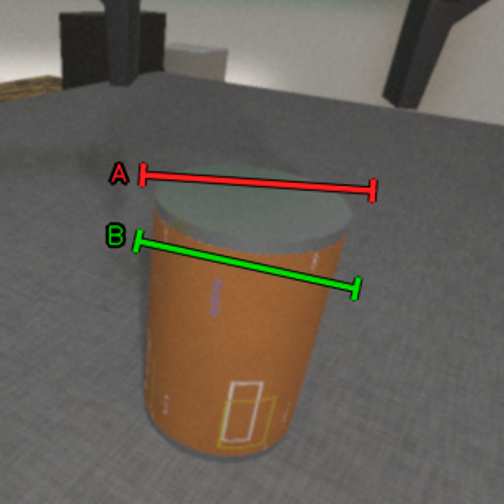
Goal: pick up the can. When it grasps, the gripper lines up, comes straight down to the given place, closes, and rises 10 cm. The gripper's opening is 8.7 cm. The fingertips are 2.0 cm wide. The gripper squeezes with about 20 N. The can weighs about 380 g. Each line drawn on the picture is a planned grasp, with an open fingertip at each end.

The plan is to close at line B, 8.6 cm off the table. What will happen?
It's held firmly, and lifts cleanly.
